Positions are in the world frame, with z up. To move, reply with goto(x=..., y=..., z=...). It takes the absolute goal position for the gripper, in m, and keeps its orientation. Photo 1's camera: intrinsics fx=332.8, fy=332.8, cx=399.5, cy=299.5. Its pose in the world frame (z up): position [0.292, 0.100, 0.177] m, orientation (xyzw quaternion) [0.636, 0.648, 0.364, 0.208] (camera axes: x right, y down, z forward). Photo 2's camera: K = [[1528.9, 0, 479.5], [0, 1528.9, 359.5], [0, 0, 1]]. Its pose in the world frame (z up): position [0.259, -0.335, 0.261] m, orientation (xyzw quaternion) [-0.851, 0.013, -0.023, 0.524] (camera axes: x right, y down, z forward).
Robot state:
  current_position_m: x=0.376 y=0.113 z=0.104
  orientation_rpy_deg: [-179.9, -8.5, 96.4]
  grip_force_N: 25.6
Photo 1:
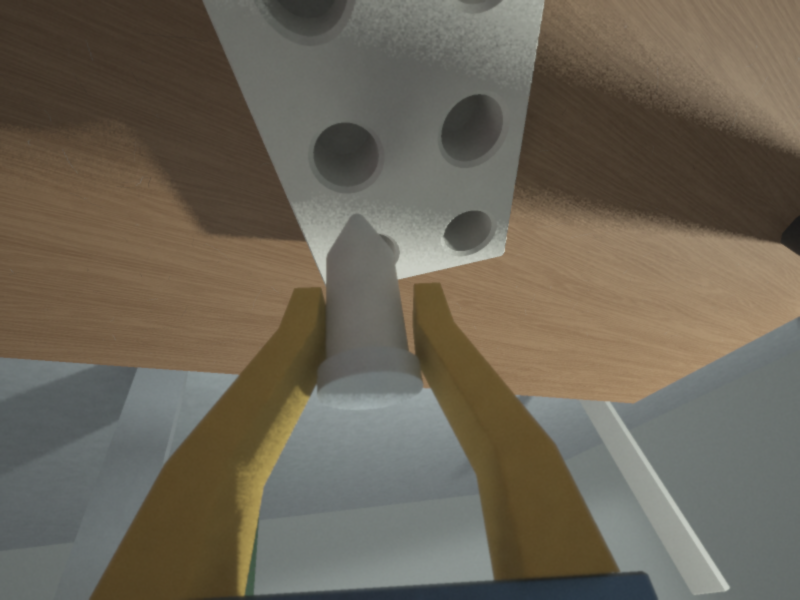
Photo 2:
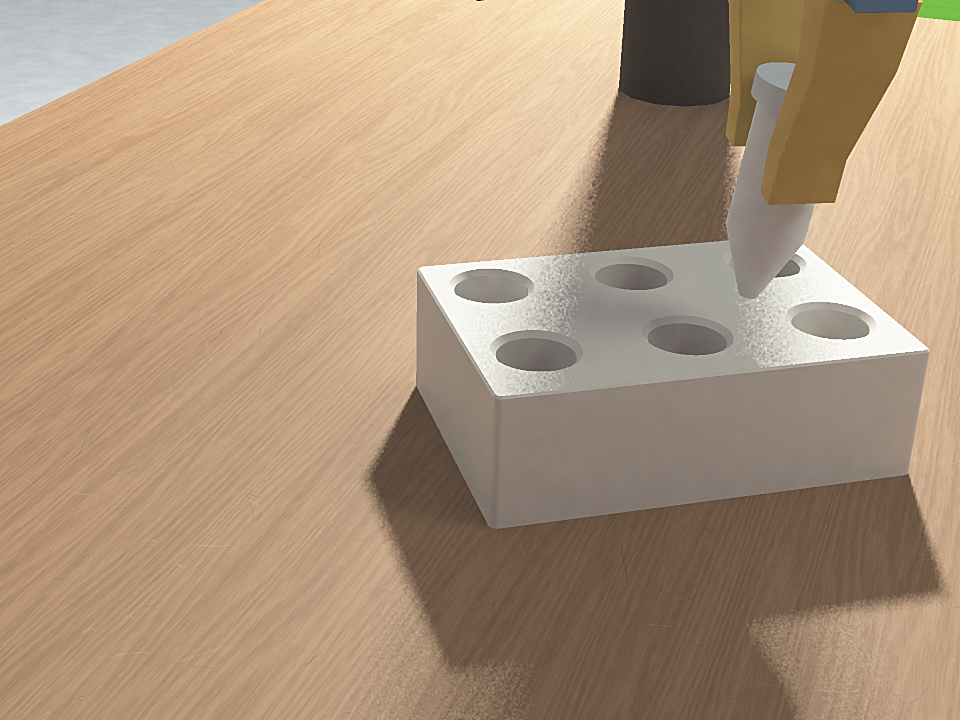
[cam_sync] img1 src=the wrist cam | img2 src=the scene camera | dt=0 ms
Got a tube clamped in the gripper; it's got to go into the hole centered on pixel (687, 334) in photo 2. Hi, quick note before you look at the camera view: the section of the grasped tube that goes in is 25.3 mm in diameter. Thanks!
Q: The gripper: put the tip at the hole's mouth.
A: goto(x=0.357, y=0.110, z=0.091)

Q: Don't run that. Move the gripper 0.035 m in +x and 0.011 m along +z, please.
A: goto(x=0.411, y=0.113, z=0.115)
